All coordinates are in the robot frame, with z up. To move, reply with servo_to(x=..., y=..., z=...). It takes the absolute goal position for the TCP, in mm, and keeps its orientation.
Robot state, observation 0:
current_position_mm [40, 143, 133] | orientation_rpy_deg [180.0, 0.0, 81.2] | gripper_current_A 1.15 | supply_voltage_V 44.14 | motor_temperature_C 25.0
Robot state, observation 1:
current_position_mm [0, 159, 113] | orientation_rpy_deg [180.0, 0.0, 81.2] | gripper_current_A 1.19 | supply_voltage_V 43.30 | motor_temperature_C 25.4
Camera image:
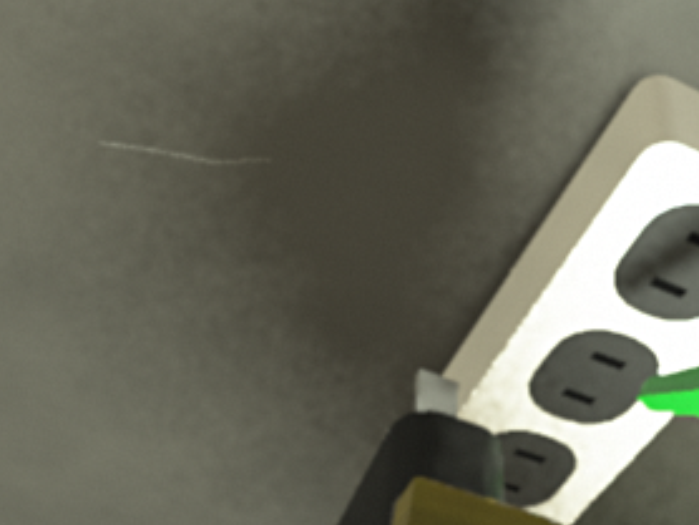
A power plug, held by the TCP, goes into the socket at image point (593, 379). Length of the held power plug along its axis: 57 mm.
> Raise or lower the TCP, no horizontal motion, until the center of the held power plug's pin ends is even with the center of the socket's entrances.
servo_to(x=0, y=159, z=76)
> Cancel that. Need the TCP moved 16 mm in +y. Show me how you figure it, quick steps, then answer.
Now at [0, 159, 113]
Move by [0, 16, 0]
x: 0 + 0 = 0
y: 159 + 16 = 175
z: 113 + 0 = 113
Final answer: servo_to(x=0, y=175, z=113)
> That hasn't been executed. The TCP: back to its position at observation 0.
servo_to(x=40, y=143, z=133)
